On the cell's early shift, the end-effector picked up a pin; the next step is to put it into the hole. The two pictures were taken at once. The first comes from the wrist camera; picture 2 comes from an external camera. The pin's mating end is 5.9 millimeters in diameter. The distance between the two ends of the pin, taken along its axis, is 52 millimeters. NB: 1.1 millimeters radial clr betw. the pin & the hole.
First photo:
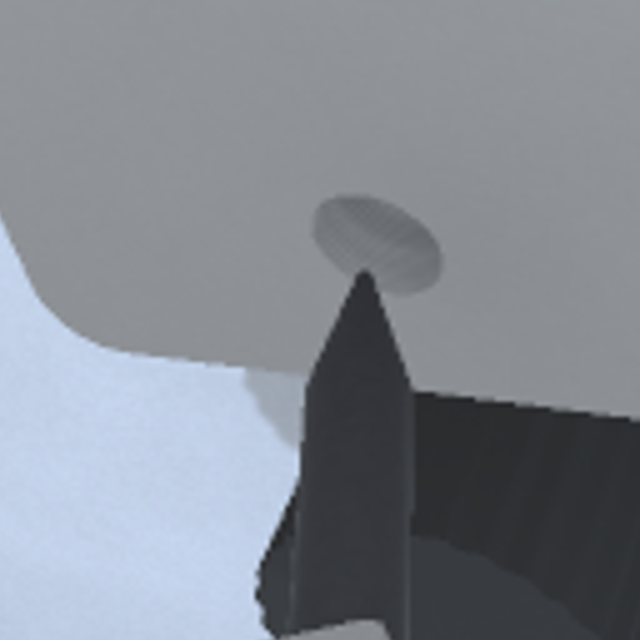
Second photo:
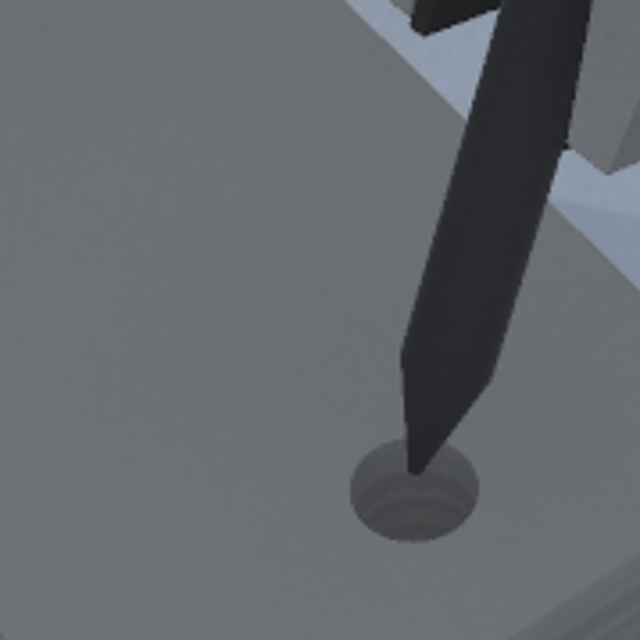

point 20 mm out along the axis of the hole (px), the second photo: (403, 290)
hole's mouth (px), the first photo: (376, 245)

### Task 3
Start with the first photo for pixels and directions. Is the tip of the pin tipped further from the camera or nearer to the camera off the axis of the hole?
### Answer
further

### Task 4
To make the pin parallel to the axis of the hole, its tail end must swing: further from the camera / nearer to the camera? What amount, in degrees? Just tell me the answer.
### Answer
further, 12°
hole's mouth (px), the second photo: (414, 489)
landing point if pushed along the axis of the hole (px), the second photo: (415, 491)

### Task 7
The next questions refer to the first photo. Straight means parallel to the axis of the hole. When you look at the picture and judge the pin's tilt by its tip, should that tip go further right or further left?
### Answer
The tip should go further right.

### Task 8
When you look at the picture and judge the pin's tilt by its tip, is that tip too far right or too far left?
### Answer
The tip is too far left.
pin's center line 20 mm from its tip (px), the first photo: (351, 569)
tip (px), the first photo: (364, 275)
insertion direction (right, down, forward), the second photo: [0.02, 0.53, 0.85]

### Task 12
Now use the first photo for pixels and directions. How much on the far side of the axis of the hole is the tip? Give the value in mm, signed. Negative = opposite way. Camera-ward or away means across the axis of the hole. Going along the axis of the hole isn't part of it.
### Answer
0.1
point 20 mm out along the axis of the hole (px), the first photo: (239, 540)
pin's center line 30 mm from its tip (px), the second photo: (530, 84)
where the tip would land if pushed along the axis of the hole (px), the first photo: (377, 247)
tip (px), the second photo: (414, 470)
